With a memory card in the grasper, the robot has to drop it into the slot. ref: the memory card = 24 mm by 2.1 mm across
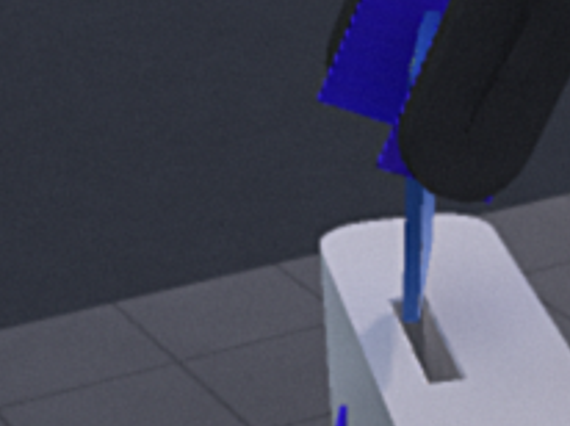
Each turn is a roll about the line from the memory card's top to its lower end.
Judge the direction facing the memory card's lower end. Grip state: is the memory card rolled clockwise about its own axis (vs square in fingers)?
No
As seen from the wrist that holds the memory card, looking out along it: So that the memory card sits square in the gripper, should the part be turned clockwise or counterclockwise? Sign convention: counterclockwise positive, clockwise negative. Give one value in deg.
25
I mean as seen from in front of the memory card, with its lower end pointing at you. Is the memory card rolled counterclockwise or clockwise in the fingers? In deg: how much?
Counterclockwise, 25 deg
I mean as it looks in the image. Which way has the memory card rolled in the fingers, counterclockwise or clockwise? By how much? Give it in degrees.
Clockwise, 25 deg
